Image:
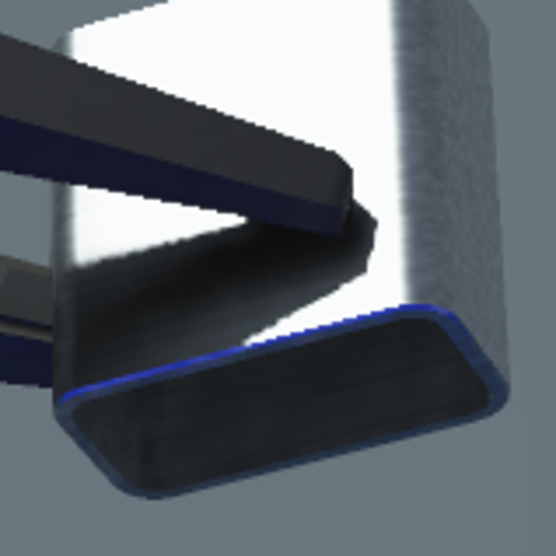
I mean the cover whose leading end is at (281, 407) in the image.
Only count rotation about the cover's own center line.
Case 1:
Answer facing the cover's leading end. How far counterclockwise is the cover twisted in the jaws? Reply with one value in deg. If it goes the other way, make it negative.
22

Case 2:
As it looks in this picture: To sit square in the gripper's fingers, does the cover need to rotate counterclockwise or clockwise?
Clockwise

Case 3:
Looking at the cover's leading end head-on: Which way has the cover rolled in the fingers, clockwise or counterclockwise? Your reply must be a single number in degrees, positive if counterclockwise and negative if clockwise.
22
